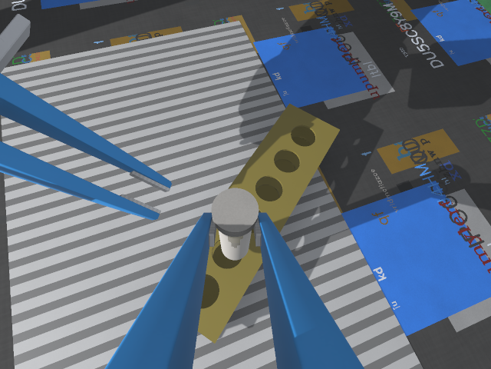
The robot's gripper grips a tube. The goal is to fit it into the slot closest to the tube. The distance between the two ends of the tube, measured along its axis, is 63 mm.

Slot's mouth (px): (227, 252)
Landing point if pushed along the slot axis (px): (234, 249)
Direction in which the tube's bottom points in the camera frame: [-0.03, 0.45, 0.89]
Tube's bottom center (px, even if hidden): (235, 246)
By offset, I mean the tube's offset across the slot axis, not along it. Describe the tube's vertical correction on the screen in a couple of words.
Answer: Move it down
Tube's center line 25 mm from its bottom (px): (235, 235)
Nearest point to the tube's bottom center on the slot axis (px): (227, 250)
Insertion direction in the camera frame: [-0.06, 0.41, 0.91]
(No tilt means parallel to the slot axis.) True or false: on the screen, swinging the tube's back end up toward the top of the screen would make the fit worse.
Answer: True
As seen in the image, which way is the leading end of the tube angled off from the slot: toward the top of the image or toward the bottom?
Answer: bottom
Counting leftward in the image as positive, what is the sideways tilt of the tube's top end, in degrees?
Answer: 1.5°
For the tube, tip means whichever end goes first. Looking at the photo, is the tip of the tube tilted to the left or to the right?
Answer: To the right.
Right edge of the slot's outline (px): (242, 253)
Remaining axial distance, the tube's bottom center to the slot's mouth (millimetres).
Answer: Hard to tell when looking along the axis: probably 2 to 22 mm. A look from the side would help.
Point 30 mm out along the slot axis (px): (227, 242)
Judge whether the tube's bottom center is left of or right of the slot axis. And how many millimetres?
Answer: 4.7 mm right
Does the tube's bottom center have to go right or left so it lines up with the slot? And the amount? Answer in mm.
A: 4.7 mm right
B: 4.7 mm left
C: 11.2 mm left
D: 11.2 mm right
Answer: B
